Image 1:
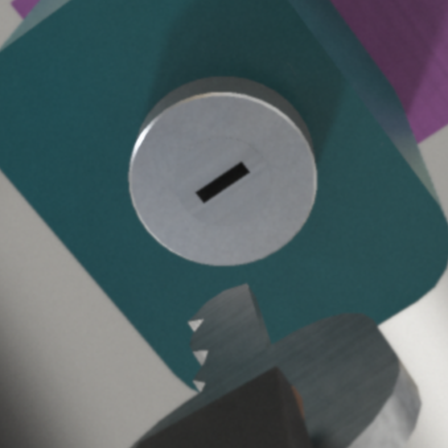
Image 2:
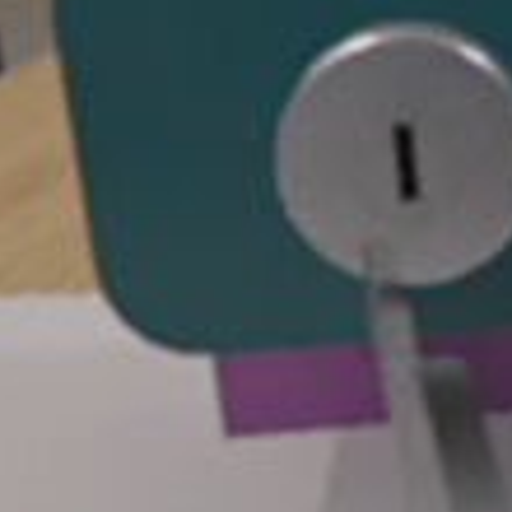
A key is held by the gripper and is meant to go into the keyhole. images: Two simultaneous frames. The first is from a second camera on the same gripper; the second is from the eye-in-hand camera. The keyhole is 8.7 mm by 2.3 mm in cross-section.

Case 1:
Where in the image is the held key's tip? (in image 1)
(219, 303)
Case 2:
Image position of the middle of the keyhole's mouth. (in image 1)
(222, 182)
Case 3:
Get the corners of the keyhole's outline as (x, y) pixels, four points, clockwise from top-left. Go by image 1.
(194, 192), (241, 161), (250, 172), (203, 203)
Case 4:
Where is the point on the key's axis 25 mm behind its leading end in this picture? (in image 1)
(233, 373)
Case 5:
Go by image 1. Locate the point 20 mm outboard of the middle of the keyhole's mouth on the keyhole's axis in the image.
(217, 243)
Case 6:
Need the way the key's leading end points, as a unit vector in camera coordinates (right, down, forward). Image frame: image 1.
[-0.06, -0.03, 1.00]
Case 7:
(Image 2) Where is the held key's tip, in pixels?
(376, 263)
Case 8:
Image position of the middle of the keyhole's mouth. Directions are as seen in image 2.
(406, 162)
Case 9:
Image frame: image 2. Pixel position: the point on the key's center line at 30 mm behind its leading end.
(430, 489)
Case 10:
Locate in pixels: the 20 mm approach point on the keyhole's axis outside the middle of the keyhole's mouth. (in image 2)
(397, 215)
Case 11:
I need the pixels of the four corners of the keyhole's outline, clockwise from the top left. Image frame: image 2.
(391, 124), (412, 122), (420, 200), (400, 202)
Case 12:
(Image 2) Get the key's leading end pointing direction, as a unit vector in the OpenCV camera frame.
[-0.18, -0.42, 0.89]
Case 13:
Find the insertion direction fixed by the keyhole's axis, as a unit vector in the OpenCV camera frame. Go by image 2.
[0.00, -0.23, 0.97]
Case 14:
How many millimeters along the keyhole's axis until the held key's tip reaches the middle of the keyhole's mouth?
33.6 mm
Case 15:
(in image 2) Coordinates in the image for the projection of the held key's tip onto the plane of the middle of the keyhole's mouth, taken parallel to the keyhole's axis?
(395, 164)
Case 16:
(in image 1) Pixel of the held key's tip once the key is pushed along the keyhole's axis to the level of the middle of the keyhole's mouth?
(227, 188)
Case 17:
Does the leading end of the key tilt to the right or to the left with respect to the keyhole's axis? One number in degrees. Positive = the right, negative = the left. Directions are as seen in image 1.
-4
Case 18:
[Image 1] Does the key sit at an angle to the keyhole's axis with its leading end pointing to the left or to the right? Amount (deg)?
Left, 4°
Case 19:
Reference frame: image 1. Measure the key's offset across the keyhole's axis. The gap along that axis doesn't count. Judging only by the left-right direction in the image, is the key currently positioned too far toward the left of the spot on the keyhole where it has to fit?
No
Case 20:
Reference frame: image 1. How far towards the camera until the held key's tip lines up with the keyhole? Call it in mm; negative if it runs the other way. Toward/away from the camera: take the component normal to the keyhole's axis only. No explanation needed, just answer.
+0.9
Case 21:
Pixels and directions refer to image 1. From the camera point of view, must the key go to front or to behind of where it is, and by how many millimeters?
To front, 0.9 mm
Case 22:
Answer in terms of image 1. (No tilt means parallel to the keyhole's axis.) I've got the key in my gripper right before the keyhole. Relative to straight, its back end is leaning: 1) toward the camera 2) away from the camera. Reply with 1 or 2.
1
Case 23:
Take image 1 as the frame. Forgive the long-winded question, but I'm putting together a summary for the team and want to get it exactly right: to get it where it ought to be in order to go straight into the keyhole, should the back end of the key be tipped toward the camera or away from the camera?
Away
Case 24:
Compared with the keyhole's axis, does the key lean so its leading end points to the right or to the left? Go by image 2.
Left
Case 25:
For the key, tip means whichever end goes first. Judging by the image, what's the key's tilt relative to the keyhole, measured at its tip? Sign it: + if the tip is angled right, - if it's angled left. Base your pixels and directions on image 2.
-10°
